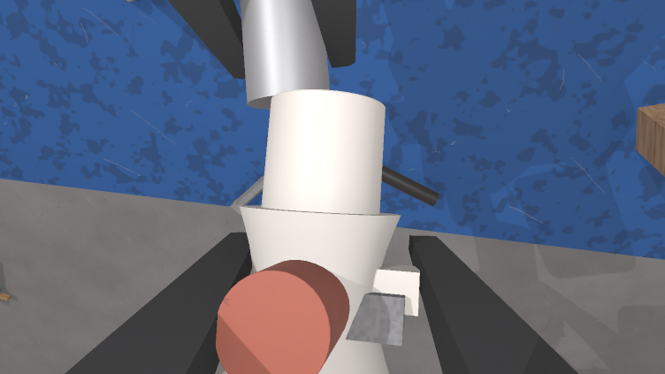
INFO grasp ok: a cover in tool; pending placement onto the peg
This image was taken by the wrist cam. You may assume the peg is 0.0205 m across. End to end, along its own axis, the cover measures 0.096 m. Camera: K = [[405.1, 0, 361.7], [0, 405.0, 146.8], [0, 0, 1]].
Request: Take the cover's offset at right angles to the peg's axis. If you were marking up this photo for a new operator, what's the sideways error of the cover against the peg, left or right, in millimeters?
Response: Right, 9 mm
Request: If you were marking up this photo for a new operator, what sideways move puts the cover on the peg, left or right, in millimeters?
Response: Left, 9 mm
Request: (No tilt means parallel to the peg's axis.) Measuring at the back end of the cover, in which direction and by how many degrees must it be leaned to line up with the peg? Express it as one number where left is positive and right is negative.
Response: -9°
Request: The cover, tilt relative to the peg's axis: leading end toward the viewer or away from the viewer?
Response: away
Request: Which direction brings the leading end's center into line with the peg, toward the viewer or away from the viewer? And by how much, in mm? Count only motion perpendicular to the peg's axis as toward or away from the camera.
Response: away, 6 mm
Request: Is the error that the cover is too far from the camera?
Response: No
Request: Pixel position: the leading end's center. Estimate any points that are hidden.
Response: (329, 104)
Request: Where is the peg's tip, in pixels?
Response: (289, 102)
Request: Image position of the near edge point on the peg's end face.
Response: (286, 94)
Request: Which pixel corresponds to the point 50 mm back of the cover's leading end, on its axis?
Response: (313, 324)
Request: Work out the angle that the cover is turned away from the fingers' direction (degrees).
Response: 68°
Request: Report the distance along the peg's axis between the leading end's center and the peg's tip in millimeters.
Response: 2 mm
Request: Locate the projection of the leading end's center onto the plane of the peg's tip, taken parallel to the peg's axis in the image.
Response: (328, 95)
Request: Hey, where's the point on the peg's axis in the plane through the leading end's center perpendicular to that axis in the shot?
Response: (290, 111)
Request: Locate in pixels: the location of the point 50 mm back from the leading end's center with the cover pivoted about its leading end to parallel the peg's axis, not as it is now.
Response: (346, 319)
